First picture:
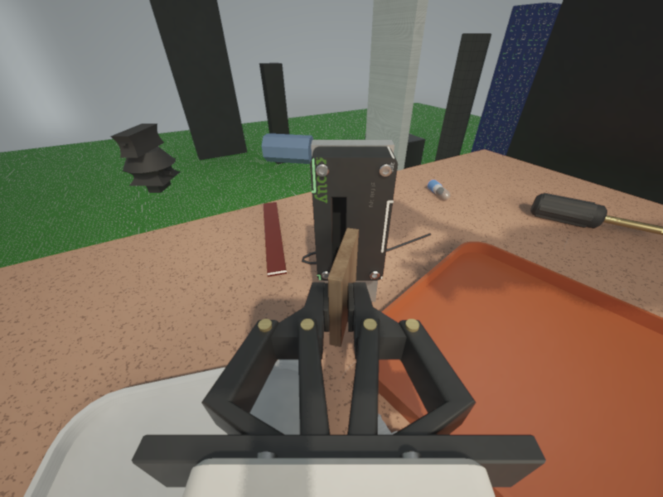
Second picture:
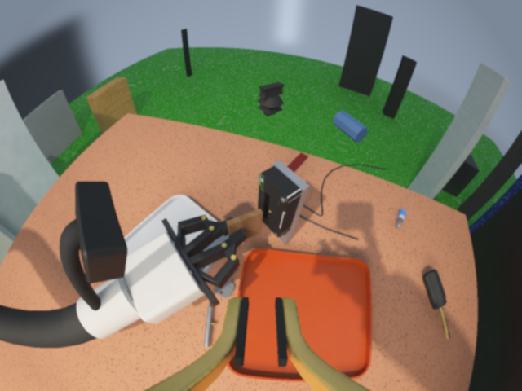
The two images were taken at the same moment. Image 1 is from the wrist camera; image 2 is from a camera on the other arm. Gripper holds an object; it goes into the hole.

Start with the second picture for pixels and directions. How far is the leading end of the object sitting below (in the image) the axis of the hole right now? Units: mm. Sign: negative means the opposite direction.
10.0
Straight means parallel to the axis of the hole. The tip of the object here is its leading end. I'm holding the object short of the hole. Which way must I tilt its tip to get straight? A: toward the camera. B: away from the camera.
B
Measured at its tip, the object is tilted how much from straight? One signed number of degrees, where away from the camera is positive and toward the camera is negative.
-6°
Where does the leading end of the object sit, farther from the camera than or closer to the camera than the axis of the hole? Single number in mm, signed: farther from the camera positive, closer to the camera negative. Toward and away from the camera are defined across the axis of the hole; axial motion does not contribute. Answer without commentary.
6.1
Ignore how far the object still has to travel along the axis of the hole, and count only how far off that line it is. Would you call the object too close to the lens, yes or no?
No
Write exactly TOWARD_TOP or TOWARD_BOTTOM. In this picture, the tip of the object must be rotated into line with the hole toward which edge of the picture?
TOWARD_TOP
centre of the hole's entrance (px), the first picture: (339, 235)
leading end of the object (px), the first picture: (351, 262)
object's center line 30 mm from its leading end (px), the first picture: (338, 306)
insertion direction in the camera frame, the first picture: [0.00, -0.60, 0.80]
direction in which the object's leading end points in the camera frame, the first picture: [0.23, -0.58, 0.78]
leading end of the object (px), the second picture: (260, 221)
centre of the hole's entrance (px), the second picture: (265, 207)
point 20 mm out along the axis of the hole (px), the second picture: (250, 216)
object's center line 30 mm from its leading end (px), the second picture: (234, 231)
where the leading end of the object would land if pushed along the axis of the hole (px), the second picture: (269, 216)
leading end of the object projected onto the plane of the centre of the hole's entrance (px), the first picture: (350, 249)
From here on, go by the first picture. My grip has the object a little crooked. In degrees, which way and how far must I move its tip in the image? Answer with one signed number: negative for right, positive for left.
13°
